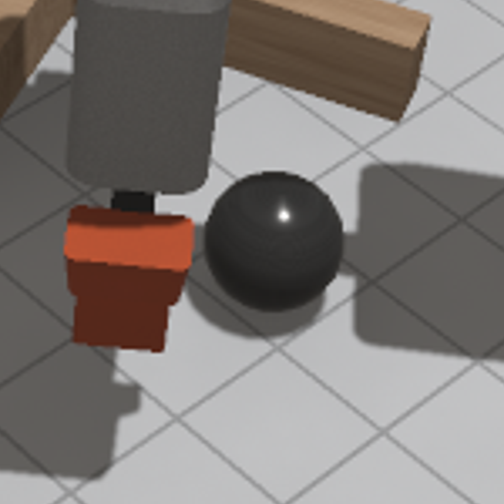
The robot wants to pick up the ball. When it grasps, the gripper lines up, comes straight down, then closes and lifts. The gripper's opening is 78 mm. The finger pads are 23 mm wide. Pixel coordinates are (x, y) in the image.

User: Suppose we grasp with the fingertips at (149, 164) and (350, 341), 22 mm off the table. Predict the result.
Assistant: It's held firmly, and lifts cleanly.
